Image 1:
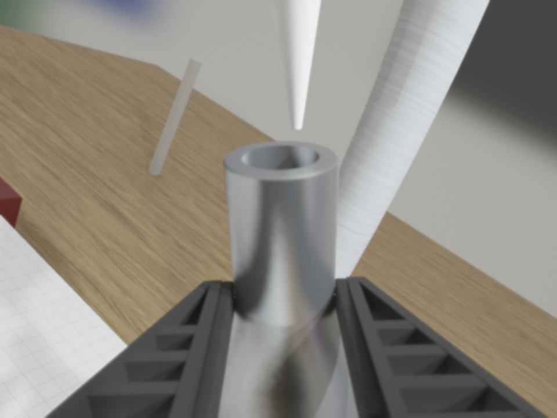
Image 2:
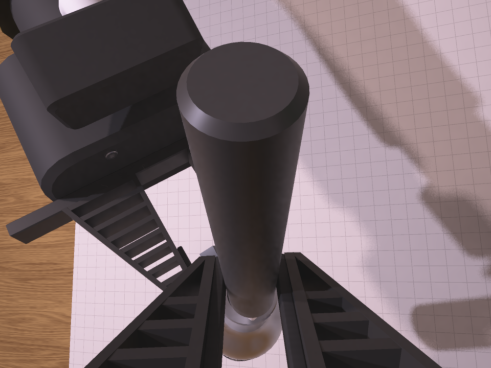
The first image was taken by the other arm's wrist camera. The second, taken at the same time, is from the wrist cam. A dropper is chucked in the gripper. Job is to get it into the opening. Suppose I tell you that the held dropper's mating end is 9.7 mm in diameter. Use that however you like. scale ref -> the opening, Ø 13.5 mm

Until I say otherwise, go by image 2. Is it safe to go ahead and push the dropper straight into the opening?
Not yet. Swing the dropper's tail end 3° to the right and 5° toward the bottom of the picture, pivoting on its tip. Move the dropper 1.4 mm to the left and 7.9 mm toward the top of the picture. Then slide it straight in.
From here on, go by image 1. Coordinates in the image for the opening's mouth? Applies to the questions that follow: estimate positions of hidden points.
x=280, y=156
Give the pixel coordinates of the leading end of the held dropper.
x=296, y=127
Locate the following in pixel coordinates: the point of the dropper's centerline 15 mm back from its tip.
x=296, y=42
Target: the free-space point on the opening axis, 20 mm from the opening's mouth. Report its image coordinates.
x=277, y=31
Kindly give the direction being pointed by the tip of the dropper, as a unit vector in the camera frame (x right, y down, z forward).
[0.02, 0.86, 0.51]
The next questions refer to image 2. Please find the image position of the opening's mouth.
x=247, y=292
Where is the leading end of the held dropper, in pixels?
x=252, y=317
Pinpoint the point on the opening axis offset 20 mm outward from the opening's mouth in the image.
x=250, y=280
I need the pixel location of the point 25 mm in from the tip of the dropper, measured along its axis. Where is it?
x=251, y=297
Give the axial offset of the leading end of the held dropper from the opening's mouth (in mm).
3.1
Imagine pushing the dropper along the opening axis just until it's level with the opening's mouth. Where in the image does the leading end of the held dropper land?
x=251, y=318
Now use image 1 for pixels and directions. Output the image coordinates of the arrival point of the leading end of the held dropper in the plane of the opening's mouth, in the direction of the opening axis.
x=296, y=143
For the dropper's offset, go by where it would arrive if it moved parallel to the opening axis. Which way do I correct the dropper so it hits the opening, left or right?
left
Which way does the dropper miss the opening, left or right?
right
